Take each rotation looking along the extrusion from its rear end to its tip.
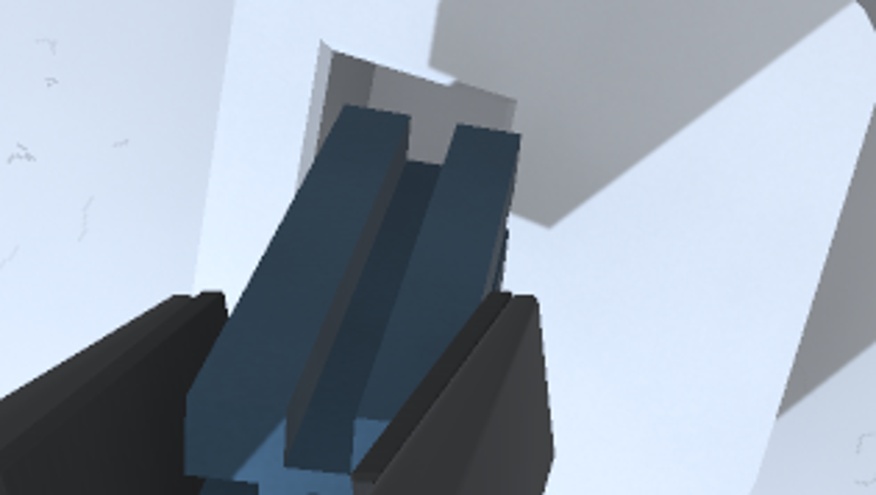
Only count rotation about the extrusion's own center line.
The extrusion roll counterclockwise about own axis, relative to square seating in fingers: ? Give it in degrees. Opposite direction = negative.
-13.9
